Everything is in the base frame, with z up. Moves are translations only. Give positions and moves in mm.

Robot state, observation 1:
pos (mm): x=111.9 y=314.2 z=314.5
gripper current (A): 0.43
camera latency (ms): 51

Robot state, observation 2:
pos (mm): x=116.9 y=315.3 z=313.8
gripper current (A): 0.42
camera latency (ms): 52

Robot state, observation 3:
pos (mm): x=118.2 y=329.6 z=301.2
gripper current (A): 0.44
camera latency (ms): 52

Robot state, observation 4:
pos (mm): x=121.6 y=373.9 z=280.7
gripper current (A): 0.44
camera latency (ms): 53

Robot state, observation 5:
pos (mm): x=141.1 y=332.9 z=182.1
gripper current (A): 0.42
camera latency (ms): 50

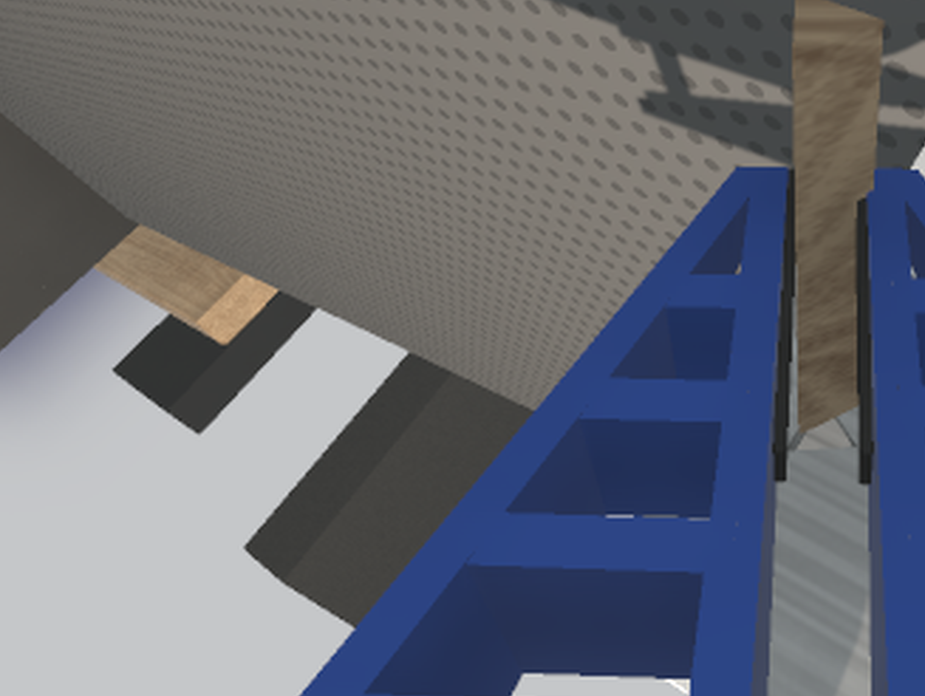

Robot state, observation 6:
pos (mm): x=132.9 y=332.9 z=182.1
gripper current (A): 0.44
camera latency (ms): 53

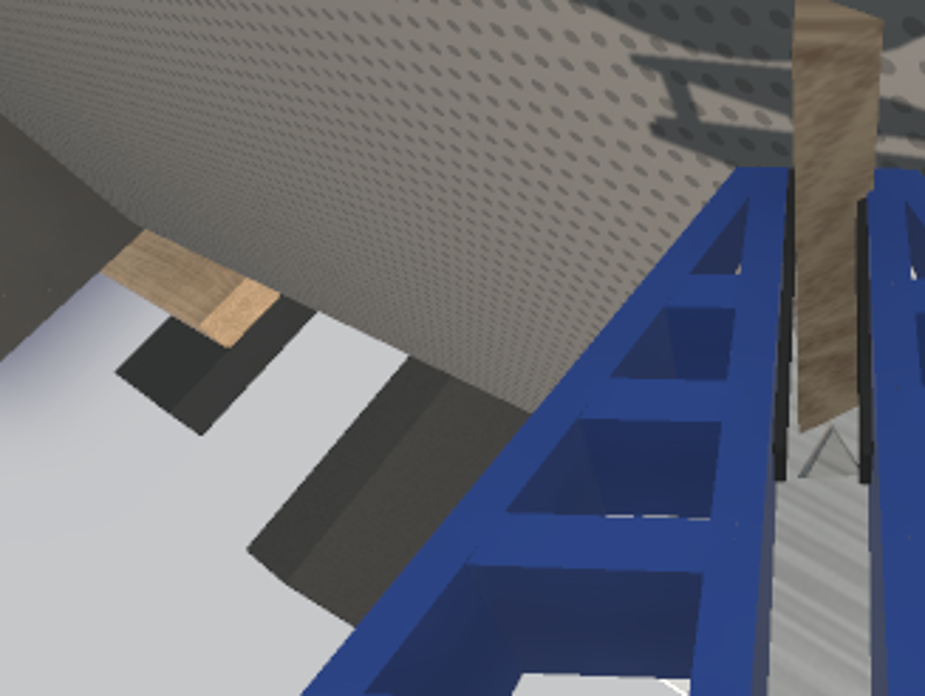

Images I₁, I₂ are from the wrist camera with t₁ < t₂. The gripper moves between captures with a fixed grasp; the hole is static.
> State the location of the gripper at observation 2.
x=116.9 y=315.3 z=313.8

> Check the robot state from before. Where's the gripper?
x=132.9 y=332.9 z=182.1

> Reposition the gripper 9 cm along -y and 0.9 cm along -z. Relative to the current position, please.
x=0.0 y=-90.0 z=-9.0
